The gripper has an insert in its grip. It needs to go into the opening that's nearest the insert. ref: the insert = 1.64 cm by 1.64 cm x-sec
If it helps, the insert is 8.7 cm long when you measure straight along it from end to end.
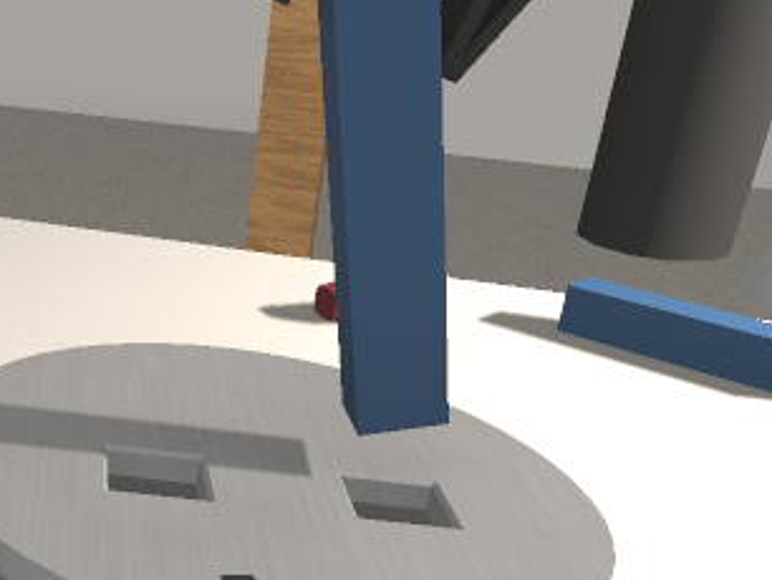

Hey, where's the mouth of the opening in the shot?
[397, 498]

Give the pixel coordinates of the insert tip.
[393, 413]

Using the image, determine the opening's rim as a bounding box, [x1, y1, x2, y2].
[341, 472, 458, 527]

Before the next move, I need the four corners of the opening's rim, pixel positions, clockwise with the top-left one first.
[341, 472], [433, 482], [458, 527], [359, 516]

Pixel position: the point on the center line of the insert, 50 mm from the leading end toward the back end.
[382, 140]

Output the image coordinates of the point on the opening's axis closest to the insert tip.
[412, 445]

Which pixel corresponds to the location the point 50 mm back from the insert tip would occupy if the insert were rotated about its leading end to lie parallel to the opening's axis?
[467, 140]

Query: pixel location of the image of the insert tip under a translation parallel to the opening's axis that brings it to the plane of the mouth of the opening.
[380, 464]

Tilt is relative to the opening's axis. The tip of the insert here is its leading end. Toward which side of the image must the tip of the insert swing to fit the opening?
Left

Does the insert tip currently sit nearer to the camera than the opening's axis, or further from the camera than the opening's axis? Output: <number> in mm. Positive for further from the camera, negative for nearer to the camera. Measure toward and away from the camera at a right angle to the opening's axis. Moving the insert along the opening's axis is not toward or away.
13.6

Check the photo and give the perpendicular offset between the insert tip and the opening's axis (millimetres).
14.4 mm
